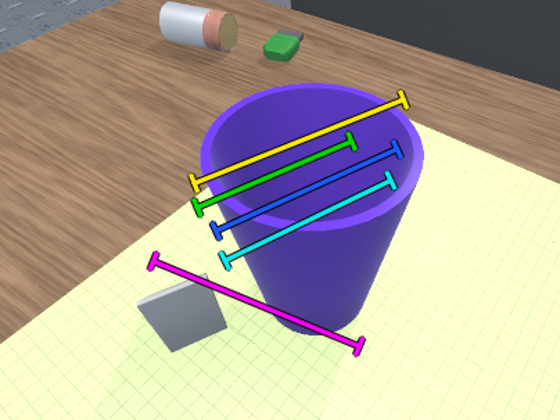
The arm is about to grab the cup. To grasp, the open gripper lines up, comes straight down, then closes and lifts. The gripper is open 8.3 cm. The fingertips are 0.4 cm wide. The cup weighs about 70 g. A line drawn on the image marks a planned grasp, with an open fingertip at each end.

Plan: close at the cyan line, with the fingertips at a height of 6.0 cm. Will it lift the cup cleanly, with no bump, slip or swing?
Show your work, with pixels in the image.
Open fingertips: [224, 260] and [390, 180]
Way in: clear.
The fingers overlap it by 3.9 cm from their tips.
Width at the pads: 7.4 cm
Once gripped, the pads press on it about 5° from head-on.
Weight: about 70 g
Center of mass: [314, 235], 0.2 cm horizontally from the middle of where it's gripped
The pads can hold that.
Answer: Yes.
